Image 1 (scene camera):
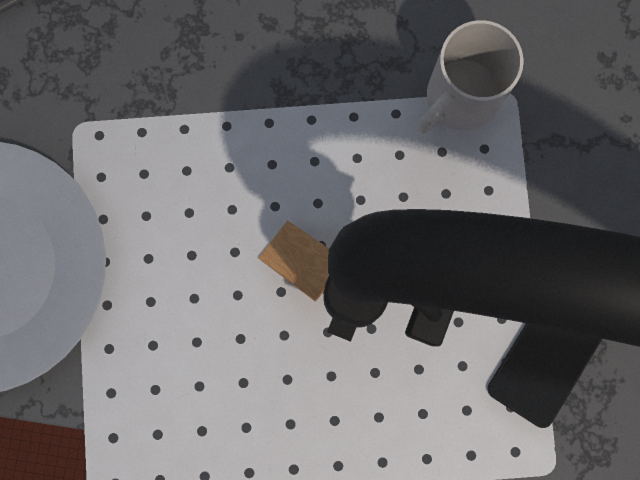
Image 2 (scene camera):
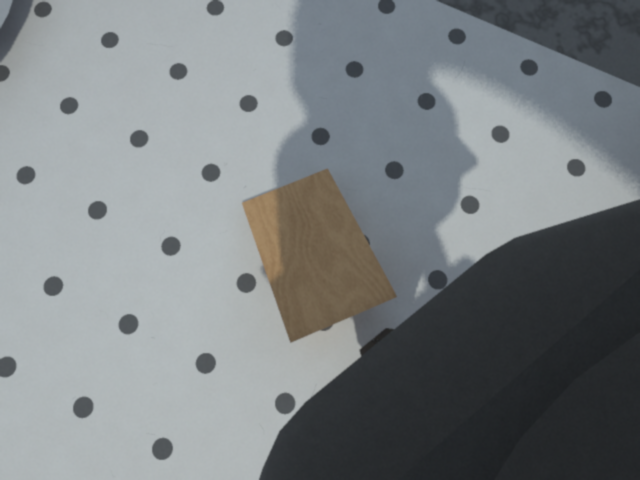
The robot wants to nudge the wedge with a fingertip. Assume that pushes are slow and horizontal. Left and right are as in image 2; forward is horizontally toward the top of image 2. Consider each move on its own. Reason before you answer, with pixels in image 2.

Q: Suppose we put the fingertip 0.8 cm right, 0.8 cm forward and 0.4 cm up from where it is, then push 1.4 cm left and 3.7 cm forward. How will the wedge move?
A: Center of mass: (319, 266)
Path: (402, 338) to (370, 261)
Looking along the push, its line passes 2.4 cm right of the center of mass.
Pushing on the right turns it counterclockwise.
Answer: It slides, and turns counterclockwise by about 30° (seen from above).

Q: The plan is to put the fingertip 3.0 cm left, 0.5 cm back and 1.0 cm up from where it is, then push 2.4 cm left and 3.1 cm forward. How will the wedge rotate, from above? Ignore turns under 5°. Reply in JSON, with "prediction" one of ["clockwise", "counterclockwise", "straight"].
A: Center of mass: (319, 266)
Path: (323, 368) to (271, 299)
Looking along the push, its line passes 2.8 cm left of the center of mass.
Pushing on the left turns it clockwise.
Answer: {"prediction": "clockwise"}

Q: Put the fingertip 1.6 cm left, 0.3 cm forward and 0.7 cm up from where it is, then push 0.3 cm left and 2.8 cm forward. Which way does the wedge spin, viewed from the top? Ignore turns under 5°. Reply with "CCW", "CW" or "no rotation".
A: Center of mass: (319, 266)
Path: (352, 350) to (345, 290)
Looking along the push, its line passes 1.1 cm right of the center of mass.
Pushing on the right turns it counterclockwise.
Answer: CCW
